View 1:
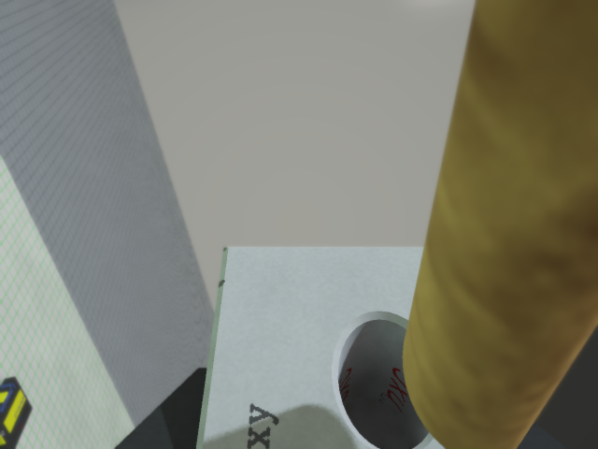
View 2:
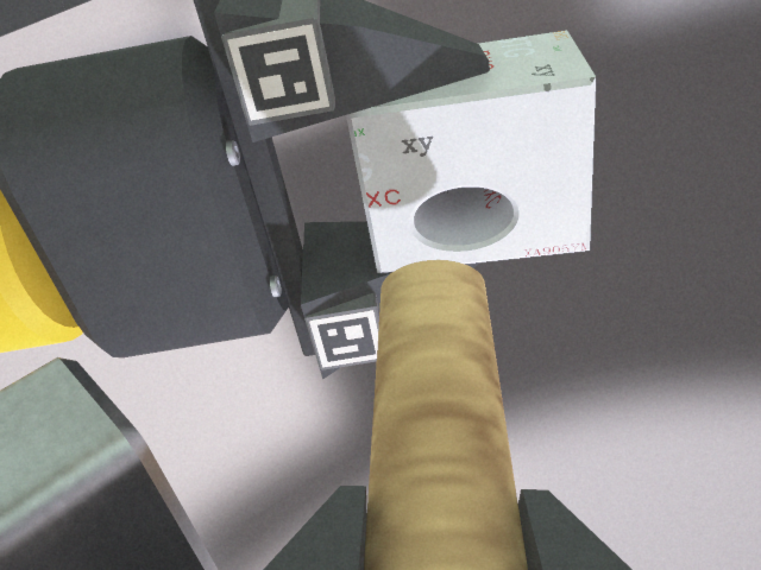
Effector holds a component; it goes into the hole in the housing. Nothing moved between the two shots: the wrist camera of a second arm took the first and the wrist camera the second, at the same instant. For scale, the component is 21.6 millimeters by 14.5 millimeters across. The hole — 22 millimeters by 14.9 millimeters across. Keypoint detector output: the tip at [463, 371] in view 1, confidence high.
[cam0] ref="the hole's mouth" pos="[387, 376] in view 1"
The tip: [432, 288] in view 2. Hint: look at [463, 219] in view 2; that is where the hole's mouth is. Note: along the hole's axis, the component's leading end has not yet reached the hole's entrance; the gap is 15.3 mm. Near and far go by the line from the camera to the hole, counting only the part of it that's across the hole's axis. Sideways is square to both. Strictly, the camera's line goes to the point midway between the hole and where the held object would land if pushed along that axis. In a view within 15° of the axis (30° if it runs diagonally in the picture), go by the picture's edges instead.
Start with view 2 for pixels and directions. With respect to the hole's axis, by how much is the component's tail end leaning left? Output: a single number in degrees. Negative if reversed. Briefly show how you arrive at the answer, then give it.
Tip at [432, 288]
50 mm back along its center line: [441, 489]
If it were straight, that would be at [442, 494]
The difference has a component of 0.7 px left
At about 6.77 px/mm, that's 0.7 / 6.77 = 0.1 mm
Its tail end leans asin(0.1 / 50) = 0° that way
=> 0
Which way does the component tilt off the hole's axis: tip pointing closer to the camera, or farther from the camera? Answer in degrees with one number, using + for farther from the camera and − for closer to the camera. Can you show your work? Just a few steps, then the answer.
If it were straight, the component would be seen about 38° from end-on
It's seen about 36° from end-on
Its tail end leans 38 - 36 = 2° closer to the camera, so its tip points farther from the camera
=> +2
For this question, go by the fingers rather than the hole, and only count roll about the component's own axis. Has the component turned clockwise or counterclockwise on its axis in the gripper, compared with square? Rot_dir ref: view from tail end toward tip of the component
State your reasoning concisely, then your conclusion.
Across its tip, its midline runs from [381, 292] to [484, 284]
Square in the fingers, that would run from [381, 288] to [484, 289]
So it's rolled about 6° counterclockwise
=> Counterclockwise
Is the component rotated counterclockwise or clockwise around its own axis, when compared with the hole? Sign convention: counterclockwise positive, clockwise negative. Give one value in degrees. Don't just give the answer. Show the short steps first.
Across its tip, its midline runs from [381, 292] to [484, 284]
Matched to the hole, that would run from [382, 294] to [484, 283]
So it's rolled about 2° clockwise
=> -2
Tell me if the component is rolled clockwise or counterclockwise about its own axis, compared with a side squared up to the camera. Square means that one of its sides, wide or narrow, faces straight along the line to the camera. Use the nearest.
Counterclockwise
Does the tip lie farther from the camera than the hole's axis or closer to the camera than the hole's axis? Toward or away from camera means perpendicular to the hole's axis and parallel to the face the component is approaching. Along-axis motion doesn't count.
Farther
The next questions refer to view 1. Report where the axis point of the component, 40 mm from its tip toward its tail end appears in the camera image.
[581, 62]
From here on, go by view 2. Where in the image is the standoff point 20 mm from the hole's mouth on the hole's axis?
[470, 273]
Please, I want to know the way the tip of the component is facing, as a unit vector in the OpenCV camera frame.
[0.04, -0.59, 0.81]
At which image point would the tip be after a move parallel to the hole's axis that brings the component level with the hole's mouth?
[430, 247]
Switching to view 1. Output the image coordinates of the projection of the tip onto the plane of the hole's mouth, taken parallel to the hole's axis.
[439, 427]
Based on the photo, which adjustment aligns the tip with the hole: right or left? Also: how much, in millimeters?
Left, 9.1 mm
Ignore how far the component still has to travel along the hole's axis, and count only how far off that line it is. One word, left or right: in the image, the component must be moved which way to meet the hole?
left
